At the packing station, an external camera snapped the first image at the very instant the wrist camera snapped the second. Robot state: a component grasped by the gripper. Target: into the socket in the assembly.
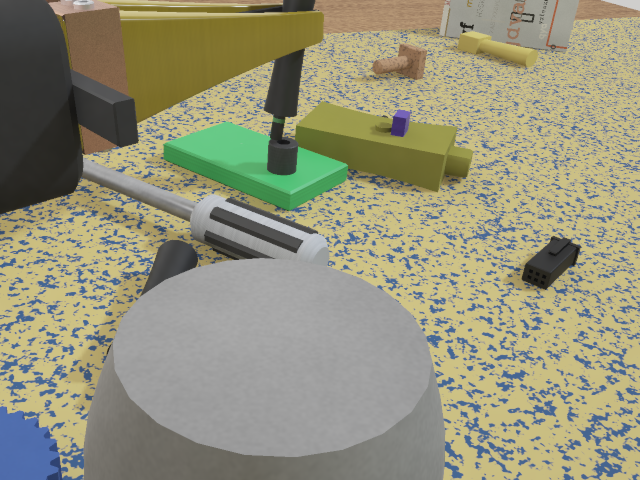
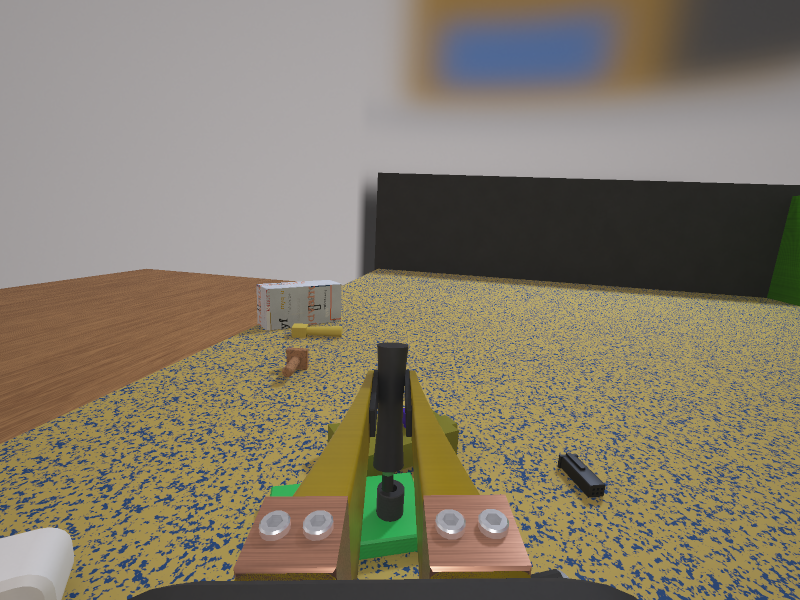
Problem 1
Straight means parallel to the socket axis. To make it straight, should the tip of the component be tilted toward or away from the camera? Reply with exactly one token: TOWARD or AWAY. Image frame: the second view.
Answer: AWAY

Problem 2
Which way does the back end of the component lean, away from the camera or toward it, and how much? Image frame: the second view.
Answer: Away from the camera, 8 degrees.

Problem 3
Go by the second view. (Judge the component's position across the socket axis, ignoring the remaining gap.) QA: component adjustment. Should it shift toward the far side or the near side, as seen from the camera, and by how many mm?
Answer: Far side, 3 mm

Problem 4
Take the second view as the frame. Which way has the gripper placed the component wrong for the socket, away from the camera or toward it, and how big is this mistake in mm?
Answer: Toward the camera, 3 mm.

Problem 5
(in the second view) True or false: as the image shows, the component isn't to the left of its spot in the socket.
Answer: False
